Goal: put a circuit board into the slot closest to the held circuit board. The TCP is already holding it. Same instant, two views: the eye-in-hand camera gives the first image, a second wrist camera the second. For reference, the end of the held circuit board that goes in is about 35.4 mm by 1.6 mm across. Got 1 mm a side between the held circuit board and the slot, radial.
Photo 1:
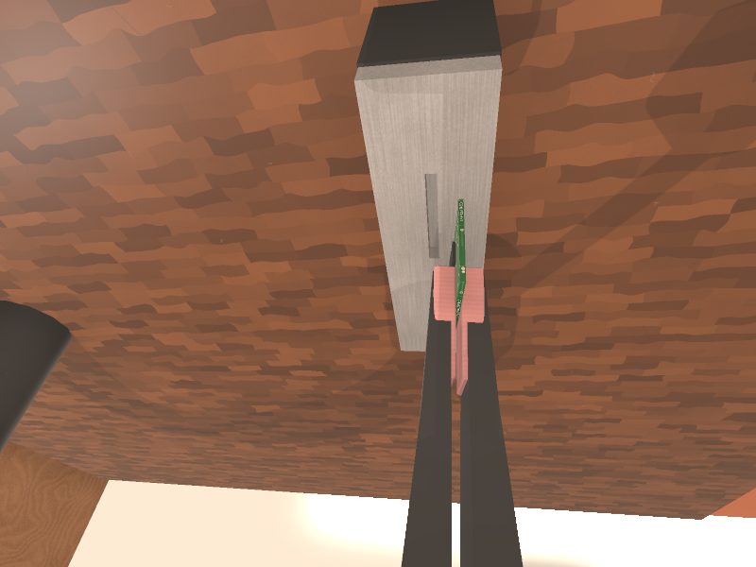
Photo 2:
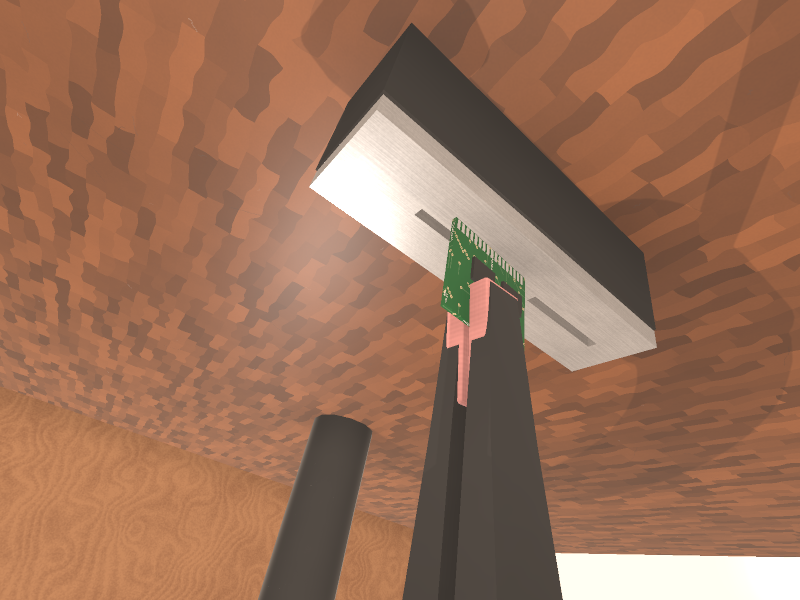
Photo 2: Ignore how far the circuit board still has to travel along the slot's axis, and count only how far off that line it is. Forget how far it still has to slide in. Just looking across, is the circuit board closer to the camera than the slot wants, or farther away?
closer
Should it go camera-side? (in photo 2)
No.
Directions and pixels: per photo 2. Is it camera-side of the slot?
Yes.
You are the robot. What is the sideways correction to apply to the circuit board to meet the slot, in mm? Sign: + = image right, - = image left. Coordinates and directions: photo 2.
-9.6 mm
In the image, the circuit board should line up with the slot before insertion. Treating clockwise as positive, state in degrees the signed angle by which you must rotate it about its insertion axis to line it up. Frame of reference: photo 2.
-5°
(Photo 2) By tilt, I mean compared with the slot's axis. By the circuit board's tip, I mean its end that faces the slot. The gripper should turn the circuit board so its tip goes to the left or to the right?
So the tip goes to the right.
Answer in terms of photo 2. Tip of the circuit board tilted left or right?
Left
